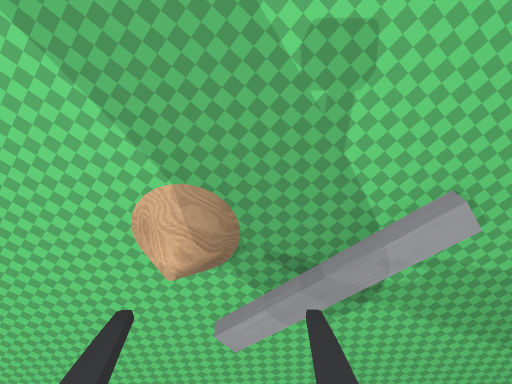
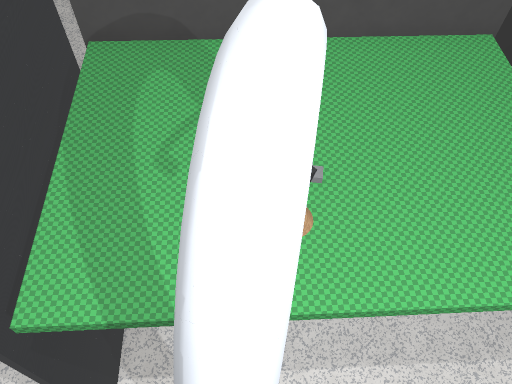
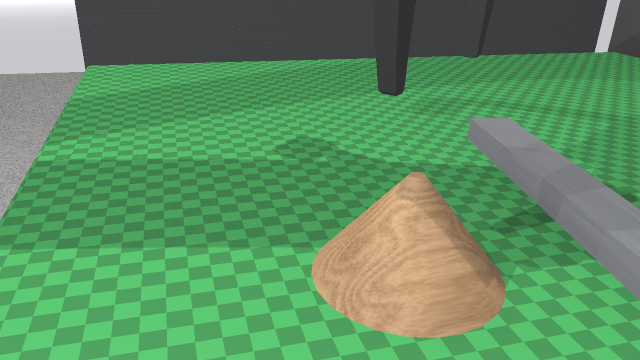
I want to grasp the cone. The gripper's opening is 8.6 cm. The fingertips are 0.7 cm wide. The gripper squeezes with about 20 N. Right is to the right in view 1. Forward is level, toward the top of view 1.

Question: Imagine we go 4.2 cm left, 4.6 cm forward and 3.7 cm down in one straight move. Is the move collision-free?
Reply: Yes.
